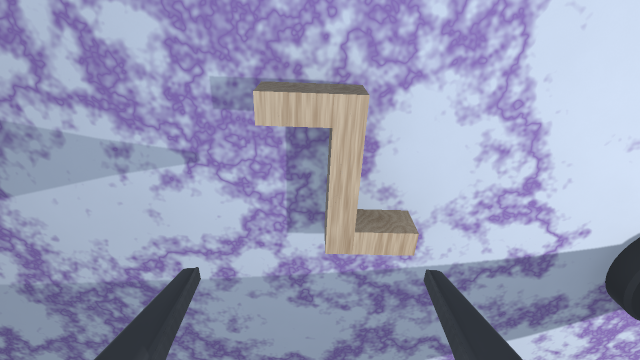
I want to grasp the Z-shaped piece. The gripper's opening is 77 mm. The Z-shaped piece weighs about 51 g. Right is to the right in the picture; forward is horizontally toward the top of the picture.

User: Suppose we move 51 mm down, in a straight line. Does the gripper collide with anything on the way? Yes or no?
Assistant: No
